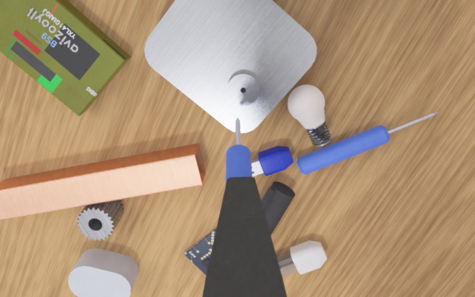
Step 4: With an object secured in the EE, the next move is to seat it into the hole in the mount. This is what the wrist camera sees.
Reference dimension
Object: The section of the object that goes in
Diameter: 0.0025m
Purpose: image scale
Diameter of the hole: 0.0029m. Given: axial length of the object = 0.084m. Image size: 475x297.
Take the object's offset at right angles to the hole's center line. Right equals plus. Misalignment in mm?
-2.4 mm

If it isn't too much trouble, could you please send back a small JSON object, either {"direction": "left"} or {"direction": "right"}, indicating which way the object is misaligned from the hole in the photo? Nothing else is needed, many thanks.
{"direction": "left"}

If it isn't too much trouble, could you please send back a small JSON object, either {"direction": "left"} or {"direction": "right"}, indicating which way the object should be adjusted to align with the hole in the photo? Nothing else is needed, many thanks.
{"direction": "right"}

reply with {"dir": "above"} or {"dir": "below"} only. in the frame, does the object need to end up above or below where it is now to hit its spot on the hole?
{"dir": "above"}

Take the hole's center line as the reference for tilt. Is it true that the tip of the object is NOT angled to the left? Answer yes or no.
no

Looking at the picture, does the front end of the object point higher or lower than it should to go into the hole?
higher

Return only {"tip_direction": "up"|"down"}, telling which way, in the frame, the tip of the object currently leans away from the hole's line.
{"tip_direction": "up"}
